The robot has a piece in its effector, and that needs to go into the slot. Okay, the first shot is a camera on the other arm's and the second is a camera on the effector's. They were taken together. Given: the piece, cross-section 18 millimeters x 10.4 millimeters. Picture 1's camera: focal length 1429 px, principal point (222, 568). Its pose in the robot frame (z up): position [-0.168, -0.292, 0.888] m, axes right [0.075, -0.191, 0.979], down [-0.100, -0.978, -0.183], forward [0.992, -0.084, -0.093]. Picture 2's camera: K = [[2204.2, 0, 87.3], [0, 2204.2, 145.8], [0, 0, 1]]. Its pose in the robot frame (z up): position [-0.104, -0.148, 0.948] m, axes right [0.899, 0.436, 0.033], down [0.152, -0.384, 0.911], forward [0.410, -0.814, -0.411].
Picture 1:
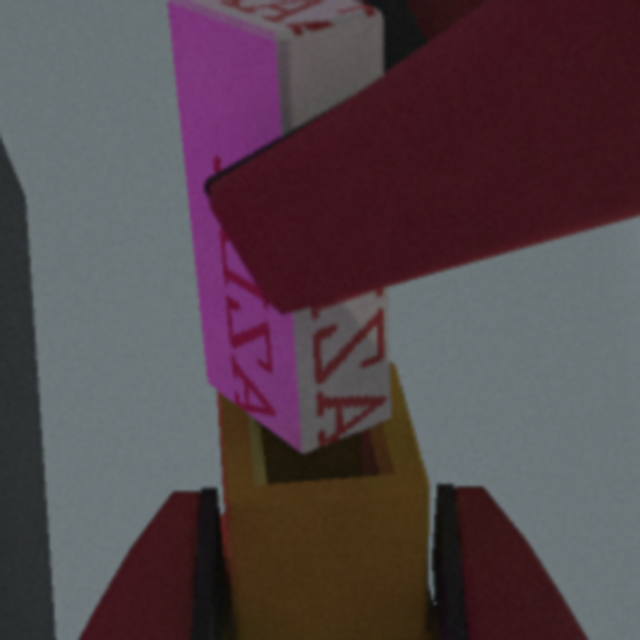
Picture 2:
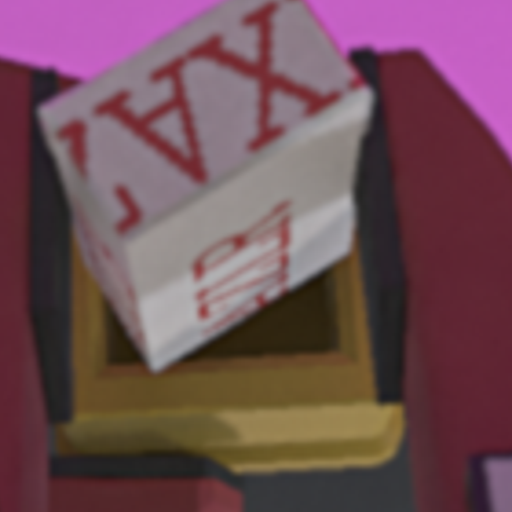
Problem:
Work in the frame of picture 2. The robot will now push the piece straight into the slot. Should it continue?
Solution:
No. Twist the piece 29 degrees clockwise, as seen from its rear end. Shift the piece 1.8 mm down in the image. Then push it straight in.
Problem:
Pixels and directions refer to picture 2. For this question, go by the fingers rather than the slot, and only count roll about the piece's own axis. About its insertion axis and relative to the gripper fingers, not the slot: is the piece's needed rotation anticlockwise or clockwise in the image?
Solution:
clockwise
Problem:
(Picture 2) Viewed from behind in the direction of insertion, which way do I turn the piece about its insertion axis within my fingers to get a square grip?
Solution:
Clockwise
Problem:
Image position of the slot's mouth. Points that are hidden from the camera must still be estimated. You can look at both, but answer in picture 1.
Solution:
(315, 425)
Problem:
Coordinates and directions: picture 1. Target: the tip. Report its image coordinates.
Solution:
(296, 404)
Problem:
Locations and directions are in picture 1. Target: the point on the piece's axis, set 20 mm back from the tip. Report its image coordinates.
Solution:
(284, 216)
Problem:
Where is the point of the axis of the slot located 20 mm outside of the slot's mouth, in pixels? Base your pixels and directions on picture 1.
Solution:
(307, 241)
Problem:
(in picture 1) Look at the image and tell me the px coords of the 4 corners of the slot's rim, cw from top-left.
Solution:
(256, 386), (359, 378), (381, 469), (266, 478)
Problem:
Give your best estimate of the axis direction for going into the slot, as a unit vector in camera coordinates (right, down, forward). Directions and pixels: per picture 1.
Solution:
[0.07, 0.81, 0.58]
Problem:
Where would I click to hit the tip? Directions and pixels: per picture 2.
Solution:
(216, 258)
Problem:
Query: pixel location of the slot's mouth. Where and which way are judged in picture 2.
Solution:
(219, 288)
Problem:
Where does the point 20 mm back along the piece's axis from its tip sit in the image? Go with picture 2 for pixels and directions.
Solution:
(210, 186)
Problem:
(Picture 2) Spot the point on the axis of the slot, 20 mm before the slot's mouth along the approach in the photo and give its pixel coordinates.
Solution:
(215, 225)
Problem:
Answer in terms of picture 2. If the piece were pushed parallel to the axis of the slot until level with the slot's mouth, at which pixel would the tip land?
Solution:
(217, 266)
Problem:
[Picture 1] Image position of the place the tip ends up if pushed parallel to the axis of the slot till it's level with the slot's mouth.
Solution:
(297, 427)
